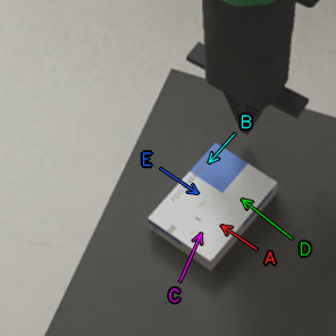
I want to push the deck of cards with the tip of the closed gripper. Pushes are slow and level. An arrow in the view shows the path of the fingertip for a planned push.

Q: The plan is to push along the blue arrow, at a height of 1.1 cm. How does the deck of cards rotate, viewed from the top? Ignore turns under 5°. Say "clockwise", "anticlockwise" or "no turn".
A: no turn
